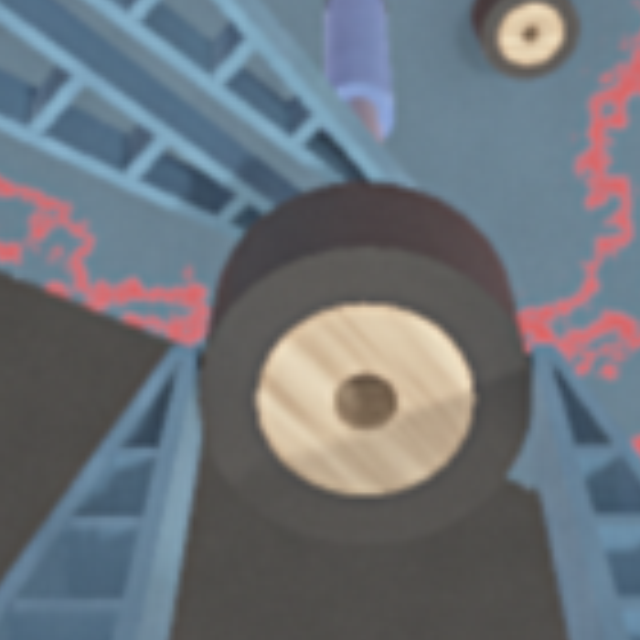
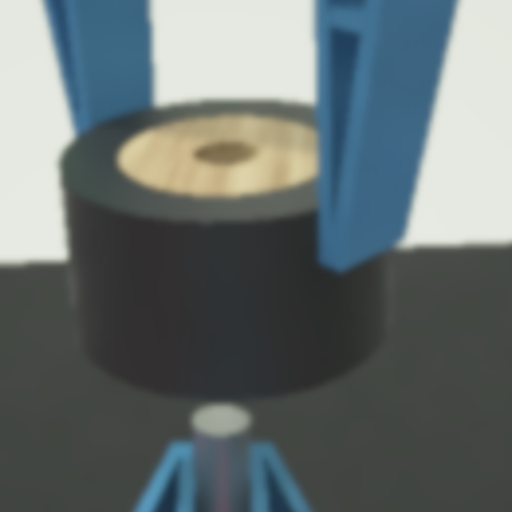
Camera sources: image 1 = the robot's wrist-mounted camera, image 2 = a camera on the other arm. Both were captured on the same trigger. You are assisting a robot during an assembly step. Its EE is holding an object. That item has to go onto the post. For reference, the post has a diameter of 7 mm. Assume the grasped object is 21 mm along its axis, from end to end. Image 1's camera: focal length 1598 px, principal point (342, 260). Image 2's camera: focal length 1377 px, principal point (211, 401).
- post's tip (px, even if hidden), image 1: (362, 262)
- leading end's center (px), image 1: (363, 319)
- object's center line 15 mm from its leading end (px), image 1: (364, 377)
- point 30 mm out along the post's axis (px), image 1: (365, 378)
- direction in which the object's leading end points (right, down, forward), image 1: [0.00, -0.39, 0.92]
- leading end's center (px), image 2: (232, 323)
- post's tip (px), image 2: (220, 419)
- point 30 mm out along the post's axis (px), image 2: (218, 183)
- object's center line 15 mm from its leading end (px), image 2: (228, 203)
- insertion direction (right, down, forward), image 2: [0.01, 0.87, 0.50]
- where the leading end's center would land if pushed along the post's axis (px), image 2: (232, 414)
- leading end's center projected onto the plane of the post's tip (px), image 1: (362, 276)

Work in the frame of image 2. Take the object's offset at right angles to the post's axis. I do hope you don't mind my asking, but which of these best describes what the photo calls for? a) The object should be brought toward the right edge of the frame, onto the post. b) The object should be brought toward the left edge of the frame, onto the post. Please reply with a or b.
b

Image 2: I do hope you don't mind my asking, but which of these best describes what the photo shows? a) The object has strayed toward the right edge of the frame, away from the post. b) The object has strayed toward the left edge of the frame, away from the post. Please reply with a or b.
a

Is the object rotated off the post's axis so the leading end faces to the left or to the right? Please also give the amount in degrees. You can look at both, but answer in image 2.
1° right

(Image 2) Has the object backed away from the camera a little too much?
Yes

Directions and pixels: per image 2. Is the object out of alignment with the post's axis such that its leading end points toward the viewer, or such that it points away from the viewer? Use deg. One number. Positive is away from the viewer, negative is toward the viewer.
1

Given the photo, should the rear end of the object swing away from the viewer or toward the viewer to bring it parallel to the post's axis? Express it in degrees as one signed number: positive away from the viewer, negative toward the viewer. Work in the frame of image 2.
1
